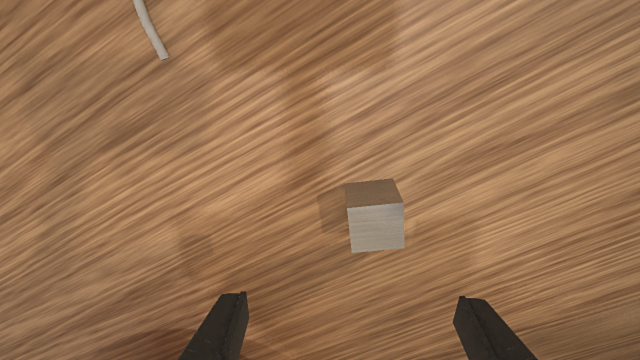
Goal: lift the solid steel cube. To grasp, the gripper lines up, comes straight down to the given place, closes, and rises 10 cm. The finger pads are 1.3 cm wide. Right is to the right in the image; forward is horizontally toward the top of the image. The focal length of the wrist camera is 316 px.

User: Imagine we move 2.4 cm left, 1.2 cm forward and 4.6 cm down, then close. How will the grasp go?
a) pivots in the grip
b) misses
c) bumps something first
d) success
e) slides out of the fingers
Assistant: c

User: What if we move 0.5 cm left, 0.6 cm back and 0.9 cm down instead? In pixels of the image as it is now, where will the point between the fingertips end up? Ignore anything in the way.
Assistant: (336, 300)

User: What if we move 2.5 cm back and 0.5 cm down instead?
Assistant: (347, 344)

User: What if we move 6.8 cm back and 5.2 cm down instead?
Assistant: (340, 321)
